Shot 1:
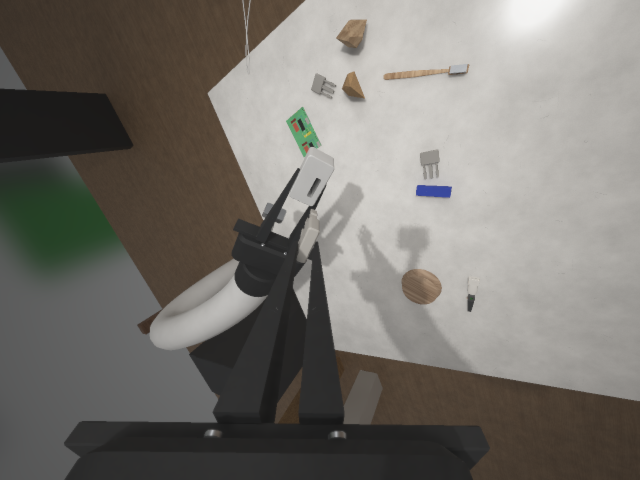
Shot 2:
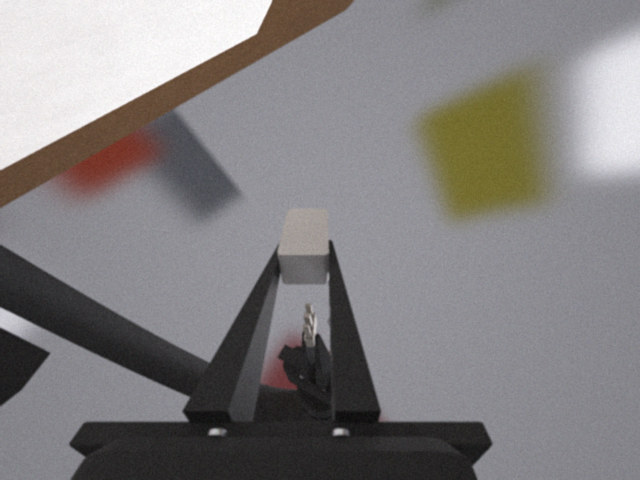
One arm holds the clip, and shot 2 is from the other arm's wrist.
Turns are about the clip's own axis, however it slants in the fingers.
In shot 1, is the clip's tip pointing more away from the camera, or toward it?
away
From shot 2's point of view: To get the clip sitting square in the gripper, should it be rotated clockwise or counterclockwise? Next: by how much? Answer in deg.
23 degrees clockwise
